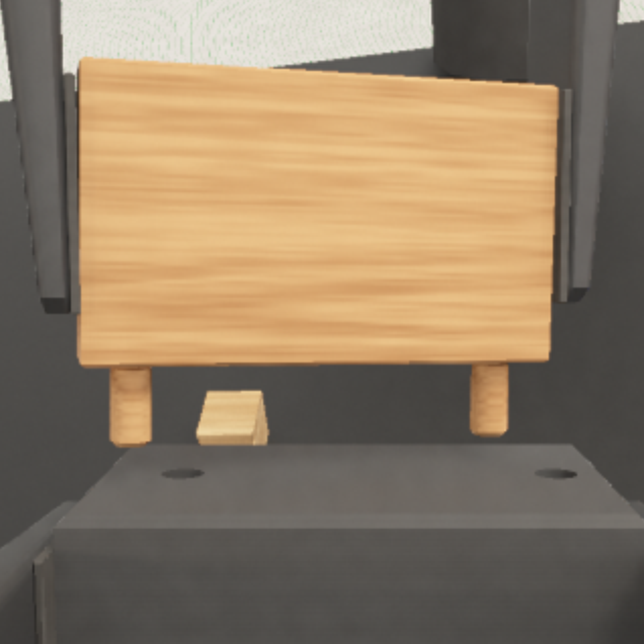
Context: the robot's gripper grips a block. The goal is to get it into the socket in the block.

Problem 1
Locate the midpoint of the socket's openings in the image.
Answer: [369, 473]
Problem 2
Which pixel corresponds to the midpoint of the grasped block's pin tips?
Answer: [317, 439]
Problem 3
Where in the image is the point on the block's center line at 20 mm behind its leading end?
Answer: [320, 270]
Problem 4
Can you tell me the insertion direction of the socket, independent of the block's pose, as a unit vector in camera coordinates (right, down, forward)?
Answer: [0.00, 0.99, 0.12]
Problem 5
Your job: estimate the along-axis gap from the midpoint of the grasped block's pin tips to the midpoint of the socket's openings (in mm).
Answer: 4
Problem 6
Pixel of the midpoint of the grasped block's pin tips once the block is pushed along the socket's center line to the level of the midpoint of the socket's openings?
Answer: [317, 468]
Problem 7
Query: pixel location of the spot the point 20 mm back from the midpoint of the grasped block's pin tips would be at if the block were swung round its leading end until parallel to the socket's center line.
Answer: [316, 270]
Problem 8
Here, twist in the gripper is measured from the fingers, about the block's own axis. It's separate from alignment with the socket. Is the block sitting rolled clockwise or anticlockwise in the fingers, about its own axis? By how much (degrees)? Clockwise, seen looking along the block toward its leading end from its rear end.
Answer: 0.0°
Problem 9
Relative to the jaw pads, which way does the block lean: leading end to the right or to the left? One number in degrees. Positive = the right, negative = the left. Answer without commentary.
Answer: -1.4
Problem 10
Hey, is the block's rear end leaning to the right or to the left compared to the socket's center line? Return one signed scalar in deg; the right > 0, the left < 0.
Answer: 1.1
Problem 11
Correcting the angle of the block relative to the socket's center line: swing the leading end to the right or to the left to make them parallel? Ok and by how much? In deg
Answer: 1.1° right
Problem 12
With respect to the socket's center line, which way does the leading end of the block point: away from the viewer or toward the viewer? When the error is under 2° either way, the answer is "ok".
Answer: ok
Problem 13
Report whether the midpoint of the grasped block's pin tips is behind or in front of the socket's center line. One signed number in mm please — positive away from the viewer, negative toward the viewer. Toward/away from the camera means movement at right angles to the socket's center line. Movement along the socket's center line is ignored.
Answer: 3
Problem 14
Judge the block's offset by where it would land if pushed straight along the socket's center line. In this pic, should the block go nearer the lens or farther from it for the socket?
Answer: Nearer
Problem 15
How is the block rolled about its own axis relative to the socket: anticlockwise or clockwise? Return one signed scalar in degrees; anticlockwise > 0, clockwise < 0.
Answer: 15.9
